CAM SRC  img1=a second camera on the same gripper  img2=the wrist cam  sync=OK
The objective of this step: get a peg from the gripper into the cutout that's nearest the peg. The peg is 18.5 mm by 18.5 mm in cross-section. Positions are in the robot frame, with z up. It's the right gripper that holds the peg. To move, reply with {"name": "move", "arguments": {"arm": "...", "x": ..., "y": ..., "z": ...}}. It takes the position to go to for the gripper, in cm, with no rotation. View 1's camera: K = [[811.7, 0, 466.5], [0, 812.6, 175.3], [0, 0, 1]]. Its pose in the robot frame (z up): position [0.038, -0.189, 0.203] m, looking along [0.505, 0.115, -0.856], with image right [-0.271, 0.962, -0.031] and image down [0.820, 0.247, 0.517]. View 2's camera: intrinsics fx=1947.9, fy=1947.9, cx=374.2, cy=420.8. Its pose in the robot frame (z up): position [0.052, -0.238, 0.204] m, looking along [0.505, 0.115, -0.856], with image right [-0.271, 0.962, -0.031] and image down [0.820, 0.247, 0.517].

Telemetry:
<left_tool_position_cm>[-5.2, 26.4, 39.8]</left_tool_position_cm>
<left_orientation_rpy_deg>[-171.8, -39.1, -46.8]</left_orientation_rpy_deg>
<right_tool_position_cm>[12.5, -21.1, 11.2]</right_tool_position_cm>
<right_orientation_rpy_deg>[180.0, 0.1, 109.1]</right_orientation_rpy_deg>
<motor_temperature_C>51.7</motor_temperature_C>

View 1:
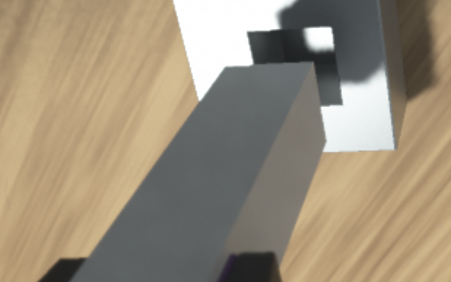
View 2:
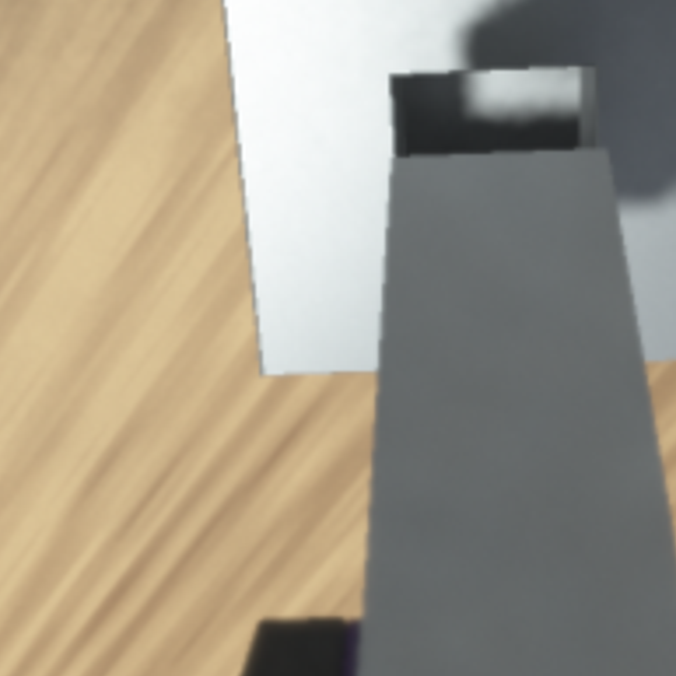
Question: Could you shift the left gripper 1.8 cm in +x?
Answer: {"name": "move", "arguments": {"arm": "left", "x": -3.4, "y": 26.4, "z": 39.8}}
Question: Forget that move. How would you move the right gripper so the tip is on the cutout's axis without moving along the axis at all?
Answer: {"name": "move", "arguments": {"arm": "right", "x": 12.5, "y": -21.1, "z": 11.2}}
